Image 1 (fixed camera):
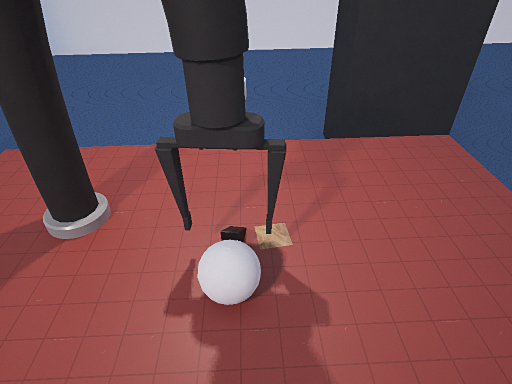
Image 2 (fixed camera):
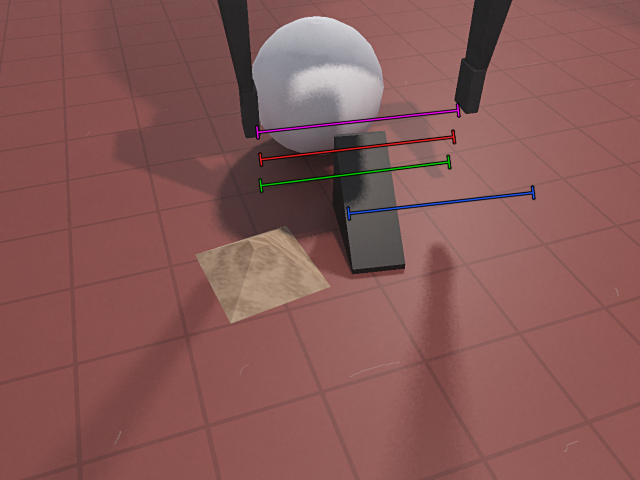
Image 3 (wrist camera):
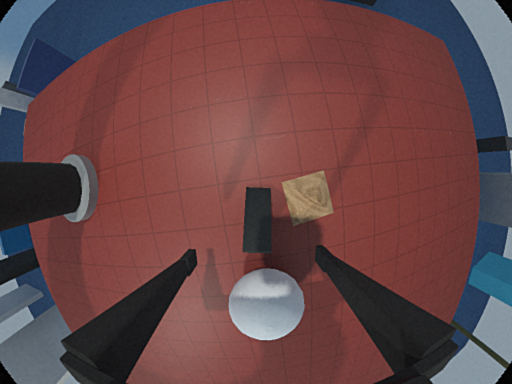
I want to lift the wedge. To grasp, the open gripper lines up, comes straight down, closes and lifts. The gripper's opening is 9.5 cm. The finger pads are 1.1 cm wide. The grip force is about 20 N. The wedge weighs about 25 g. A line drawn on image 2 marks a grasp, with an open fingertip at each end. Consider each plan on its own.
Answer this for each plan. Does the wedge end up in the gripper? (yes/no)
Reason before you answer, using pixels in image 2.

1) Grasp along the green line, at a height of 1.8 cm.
Open fingertips: [260, 185] and [448, 162]
Way in: clear.
The fingers overlap it by 2.2 cm from their tips.
Width at the pads: 2.3 cm
Once gripped, the pads press on it head-on.
Weight: about 25 g
Center of mass: [364, 201], 1.7 cm horizontally from the middle of where it's gripped
The pads can hold that.
Answer: yes

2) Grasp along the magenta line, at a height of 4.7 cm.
Open fingertips: [257, 132] and [458, 110]
Way in: clear.
Between the pads: nothing. They close 0.6 cm short of it.
Answer: no

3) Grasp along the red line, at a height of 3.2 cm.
Open fingertips: [260, 159] and [453, 136]
Way in: clear.
The fingers overlap it by 0.9 cm from their tips.
Width at the pads: 2.3 cm
Once gripped, the pads press on it head-on.
Weight: about 25 g
Center of mass: [364, 201], 1.7 cm horizontally from the middle of where it's gripped
The pads can hold that.
Answer: yes
